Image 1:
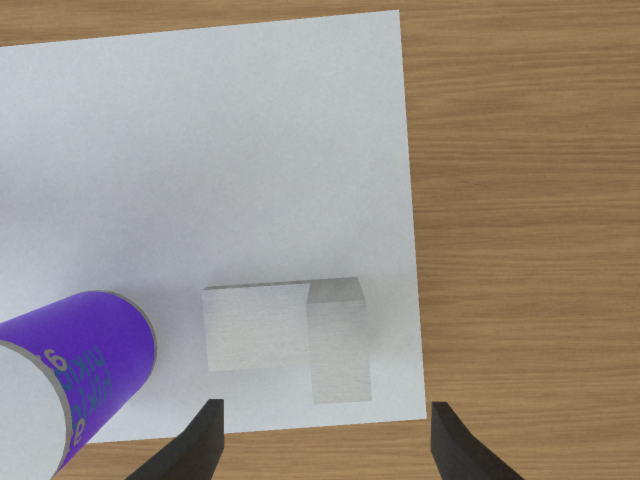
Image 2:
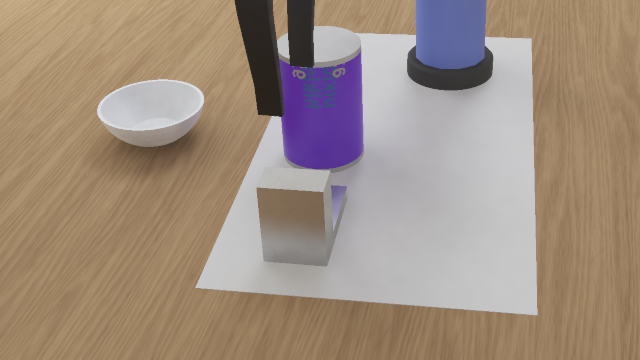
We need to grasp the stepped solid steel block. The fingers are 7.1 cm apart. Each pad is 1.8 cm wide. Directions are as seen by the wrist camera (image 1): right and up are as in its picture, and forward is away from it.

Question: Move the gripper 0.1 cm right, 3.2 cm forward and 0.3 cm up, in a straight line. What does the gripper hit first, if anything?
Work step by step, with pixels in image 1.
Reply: Path of the gripper's tip: (327, 424) to (327, 388)
Height above the table: 14.3 cm to 11.1 cm
Nothing is in the way.
Answer: Nothing
